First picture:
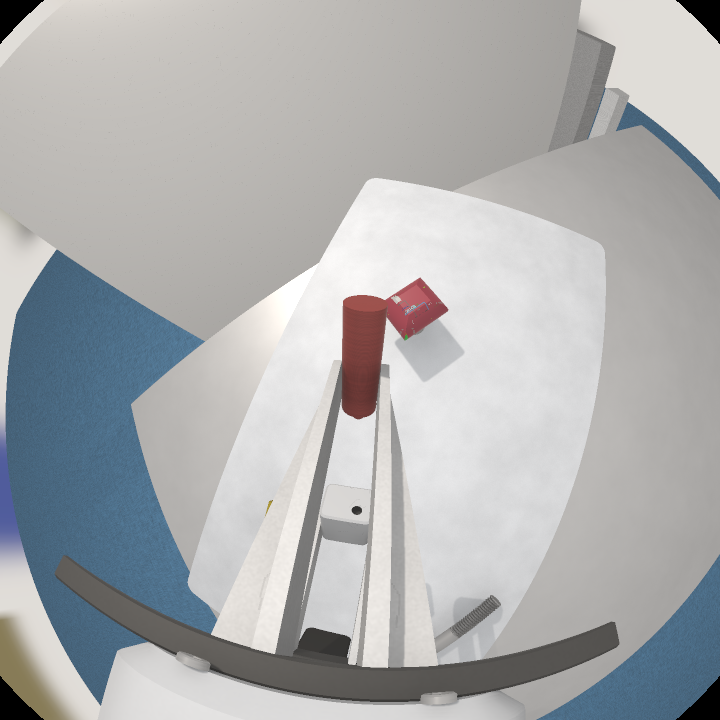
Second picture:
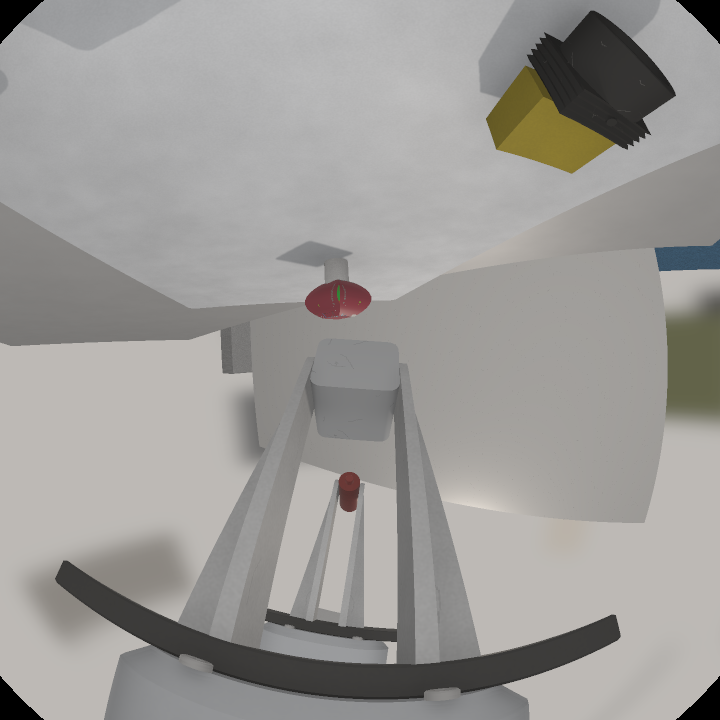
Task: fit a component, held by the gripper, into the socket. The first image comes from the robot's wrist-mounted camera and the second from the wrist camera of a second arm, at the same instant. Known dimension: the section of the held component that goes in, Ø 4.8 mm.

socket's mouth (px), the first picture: (356, 510)
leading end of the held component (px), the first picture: (358, 415)
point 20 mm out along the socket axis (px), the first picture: (358, 491)
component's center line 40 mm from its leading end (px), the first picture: (364, 321)
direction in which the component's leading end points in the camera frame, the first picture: [-0.05, 0.84, 0.53]
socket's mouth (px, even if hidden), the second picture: (340, 424)
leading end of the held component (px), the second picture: (349, 478)
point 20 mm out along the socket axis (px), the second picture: (341, 448)
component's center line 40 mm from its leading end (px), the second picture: (349, 500)
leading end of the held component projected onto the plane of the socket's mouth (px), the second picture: (350, 414)
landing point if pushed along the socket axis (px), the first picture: (352, 501)

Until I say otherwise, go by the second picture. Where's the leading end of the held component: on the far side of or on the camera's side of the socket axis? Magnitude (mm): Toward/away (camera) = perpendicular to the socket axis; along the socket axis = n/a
far side, 5.2 mm

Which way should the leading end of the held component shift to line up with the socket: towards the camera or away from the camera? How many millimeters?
towards, 5.2 mm

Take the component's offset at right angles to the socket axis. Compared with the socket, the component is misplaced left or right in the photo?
Right

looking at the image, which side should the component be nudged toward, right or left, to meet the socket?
left
